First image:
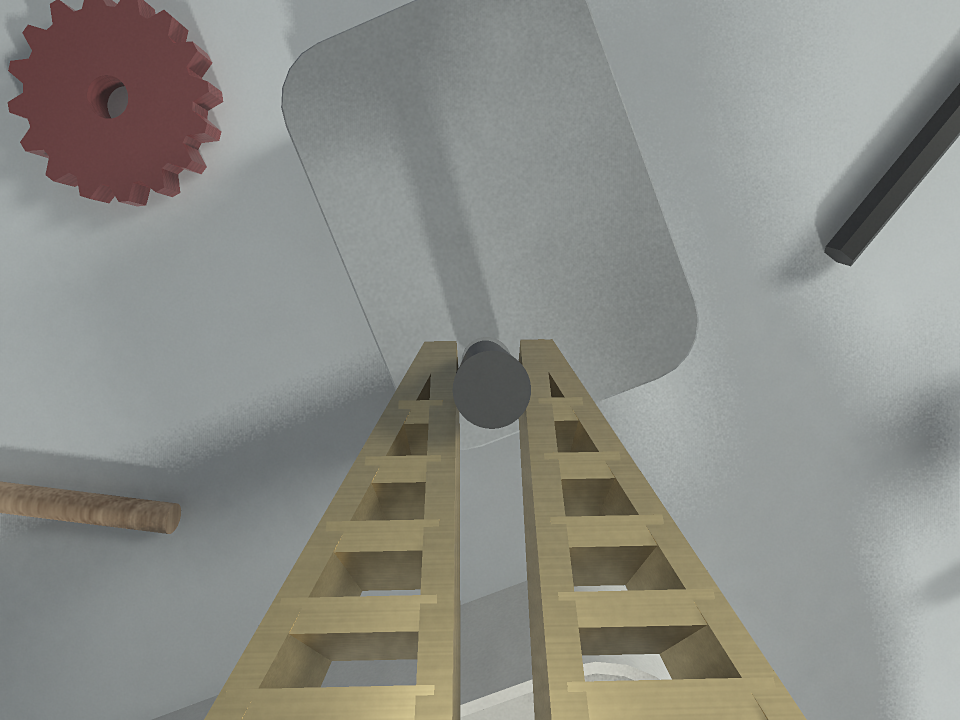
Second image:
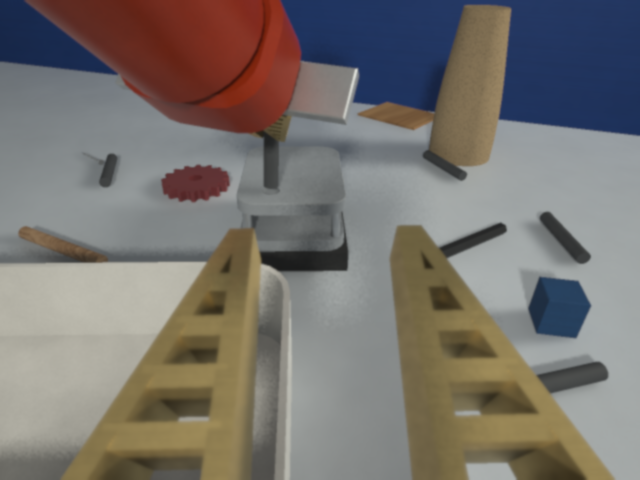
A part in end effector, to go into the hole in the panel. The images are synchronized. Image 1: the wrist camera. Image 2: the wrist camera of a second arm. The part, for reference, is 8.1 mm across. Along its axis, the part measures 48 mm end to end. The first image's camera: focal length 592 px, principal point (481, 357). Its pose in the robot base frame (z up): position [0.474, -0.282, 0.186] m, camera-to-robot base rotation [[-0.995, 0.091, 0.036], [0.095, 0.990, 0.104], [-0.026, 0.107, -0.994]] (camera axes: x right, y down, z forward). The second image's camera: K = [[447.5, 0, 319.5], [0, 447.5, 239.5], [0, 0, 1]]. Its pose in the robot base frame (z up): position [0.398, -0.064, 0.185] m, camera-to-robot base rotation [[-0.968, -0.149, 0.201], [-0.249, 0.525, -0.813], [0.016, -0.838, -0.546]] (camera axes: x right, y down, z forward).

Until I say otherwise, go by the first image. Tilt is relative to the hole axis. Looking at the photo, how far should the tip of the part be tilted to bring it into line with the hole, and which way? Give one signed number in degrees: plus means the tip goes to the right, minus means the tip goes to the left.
2°
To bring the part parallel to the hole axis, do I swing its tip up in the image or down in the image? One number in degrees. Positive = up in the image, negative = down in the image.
3
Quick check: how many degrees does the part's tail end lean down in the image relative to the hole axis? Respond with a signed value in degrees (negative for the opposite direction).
-3
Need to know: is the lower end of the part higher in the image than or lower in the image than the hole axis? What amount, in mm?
0.3 mm higher
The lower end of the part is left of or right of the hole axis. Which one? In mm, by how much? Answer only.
0.1 mm left
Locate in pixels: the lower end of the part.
(485, 362)
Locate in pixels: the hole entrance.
(486, 362)
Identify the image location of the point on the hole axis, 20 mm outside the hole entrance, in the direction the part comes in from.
(484, 376)
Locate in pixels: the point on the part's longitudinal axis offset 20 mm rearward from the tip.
(487, 370)
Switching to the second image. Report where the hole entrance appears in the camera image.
(271, 190)
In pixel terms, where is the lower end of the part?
(270, 185)
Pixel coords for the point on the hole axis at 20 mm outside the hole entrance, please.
(269, 156)
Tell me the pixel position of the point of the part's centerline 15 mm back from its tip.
(271, 159)
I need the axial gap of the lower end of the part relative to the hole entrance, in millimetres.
2.9
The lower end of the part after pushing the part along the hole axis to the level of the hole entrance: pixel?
(271, 190)
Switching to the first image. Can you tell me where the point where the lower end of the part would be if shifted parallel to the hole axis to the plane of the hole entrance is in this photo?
(485, 360)
